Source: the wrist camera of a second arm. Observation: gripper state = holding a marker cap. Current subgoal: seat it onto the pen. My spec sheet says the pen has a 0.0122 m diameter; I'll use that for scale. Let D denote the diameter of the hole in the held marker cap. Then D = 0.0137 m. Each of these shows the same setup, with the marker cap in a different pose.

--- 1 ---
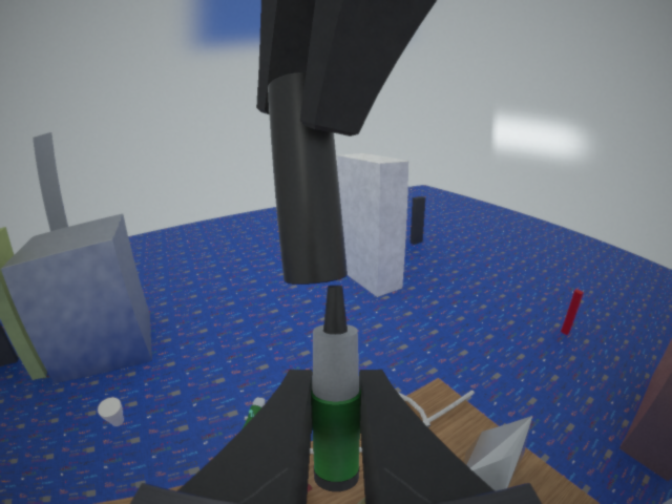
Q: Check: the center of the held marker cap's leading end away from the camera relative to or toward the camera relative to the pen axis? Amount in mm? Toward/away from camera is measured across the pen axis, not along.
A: away, 6 mm
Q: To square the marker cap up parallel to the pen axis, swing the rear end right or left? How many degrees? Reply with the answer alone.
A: right, 5°
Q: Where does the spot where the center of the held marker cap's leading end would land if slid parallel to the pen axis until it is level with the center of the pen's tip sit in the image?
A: x=315, y=281

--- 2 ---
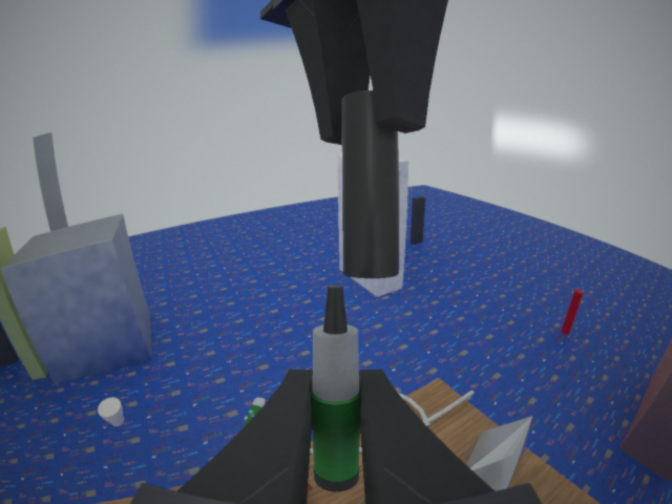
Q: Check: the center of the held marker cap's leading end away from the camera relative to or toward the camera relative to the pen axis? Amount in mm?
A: away, 17 mm
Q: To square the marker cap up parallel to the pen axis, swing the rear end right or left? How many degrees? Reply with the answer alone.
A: 0°
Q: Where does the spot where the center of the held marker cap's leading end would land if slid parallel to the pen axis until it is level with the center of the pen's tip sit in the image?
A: x=370, y=274

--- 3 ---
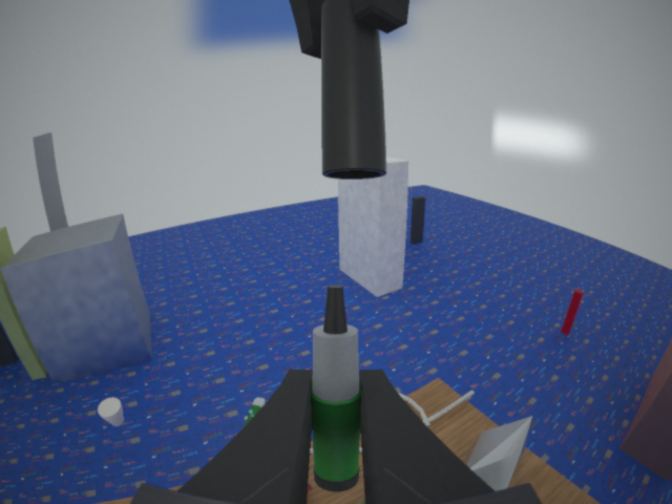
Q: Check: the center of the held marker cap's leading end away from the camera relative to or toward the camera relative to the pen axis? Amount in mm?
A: away, 6 mm
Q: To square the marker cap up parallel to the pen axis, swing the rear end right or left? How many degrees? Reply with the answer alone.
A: 0°
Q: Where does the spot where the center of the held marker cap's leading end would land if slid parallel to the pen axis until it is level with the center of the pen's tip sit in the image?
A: x=354, y=281

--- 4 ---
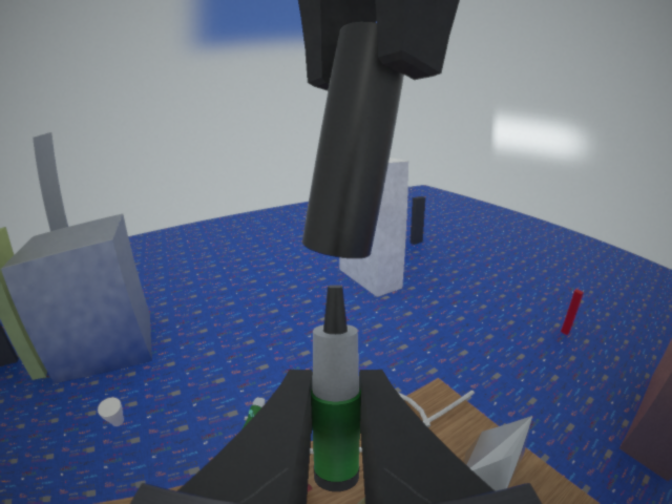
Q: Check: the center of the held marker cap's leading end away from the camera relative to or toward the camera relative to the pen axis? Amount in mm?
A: 0 mm
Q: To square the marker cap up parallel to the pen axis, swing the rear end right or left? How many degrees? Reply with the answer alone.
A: left, 10°
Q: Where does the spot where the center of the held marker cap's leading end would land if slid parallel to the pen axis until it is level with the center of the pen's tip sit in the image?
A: x=336, y=286

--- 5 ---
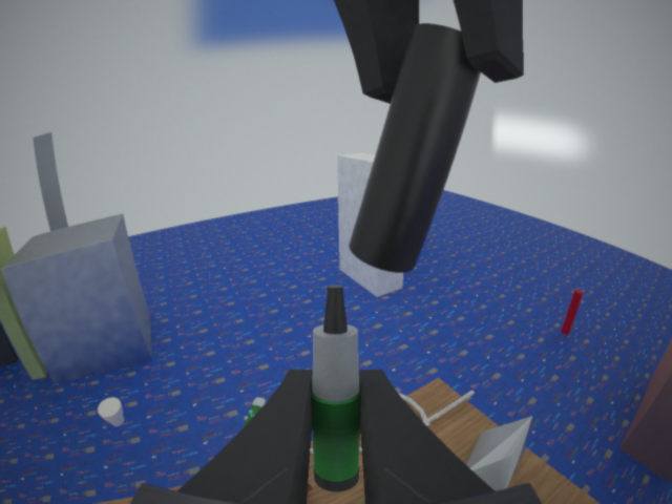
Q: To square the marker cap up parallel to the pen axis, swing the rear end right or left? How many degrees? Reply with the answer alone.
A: left, 16°
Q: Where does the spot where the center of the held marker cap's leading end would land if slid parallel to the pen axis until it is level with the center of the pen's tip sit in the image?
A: x=381, y=286

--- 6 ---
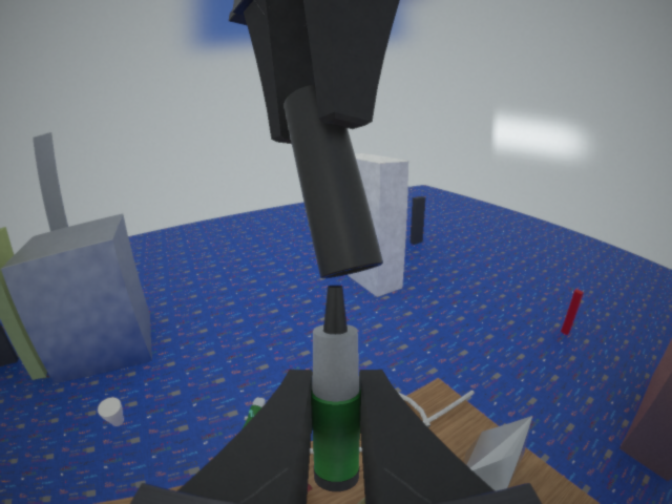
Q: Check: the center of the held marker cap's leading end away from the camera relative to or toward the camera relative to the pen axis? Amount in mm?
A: away, 5 mm
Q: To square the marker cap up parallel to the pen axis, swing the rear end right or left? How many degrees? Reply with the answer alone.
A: right, 13°
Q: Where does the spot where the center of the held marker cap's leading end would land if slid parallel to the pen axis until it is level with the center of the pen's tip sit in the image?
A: x=352, y=282

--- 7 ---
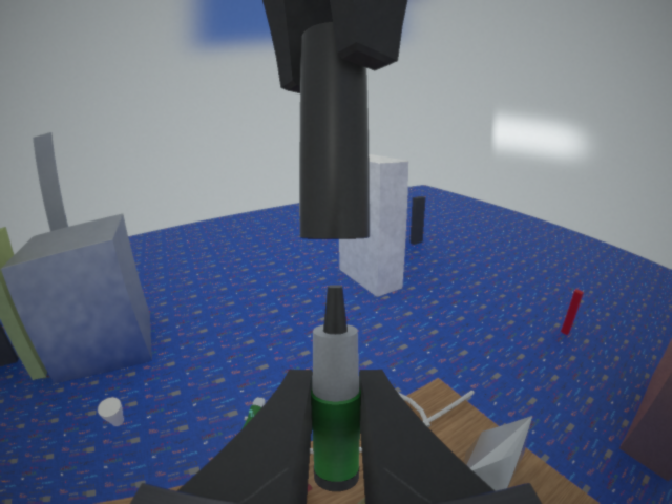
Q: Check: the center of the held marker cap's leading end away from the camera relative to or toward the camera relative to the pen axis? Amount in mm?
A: 0 mm
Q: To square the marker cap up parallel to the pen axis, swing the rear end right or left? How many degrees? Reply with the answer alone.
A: 0°
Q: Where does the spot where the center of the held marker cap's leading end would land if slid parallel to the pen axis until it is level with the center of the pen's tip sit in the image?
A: x=335, y=286

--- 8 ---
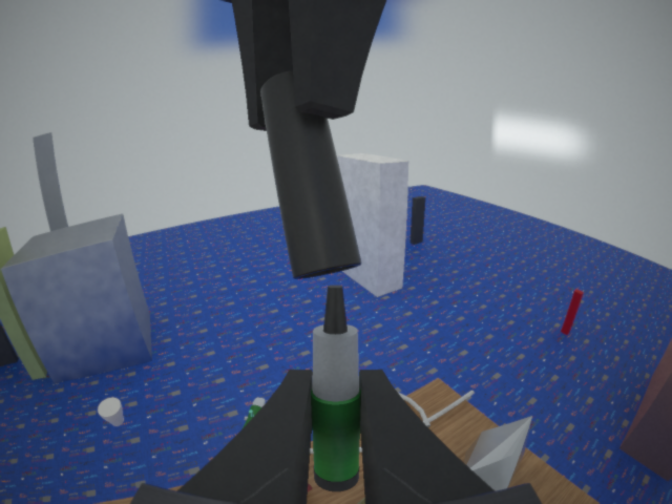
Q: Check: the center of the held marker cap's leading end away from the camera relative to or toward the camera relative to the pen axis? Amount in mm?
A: toward, 1 mm
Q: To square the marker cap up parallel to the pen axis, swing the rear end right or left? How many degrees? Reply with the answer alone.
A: right, 12°
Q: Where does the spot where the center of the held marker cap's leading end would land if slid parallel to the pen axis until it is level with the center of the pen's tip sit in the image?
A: x=327, y=287
